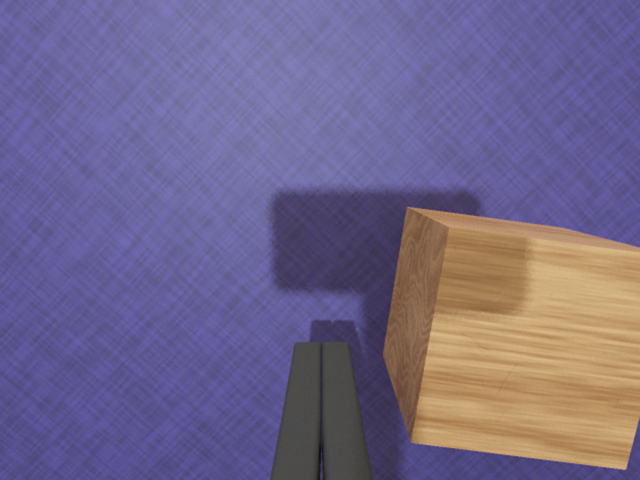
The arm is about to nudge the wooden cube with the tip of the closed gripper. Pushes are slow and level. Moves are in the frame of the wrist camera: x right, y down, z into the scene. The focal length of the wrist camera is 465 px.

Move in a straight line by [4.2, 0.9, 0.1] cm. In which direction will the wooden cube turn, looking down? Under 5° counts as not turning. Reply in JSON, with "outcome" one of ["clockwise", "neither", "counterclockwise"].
{"outcome": "counterclockwise"}

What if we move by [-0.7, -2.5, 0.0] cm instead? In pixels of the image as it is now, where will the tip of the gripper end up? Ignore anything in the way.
[298, 283]

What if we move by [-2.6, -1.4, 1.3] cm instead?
[242, 314]

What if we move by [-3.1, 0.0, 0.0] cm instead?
[216, 366]

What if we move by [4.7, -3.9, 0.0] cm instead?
[478, 234]
